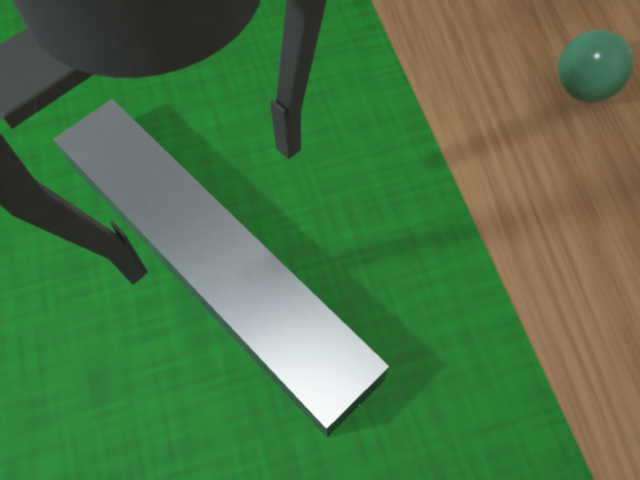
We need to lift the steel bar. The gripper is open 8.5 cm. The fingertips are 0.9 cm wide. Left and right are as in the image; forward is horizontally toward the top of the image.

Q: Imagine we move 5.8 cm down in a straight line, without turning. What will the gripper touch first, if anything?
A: Nothing
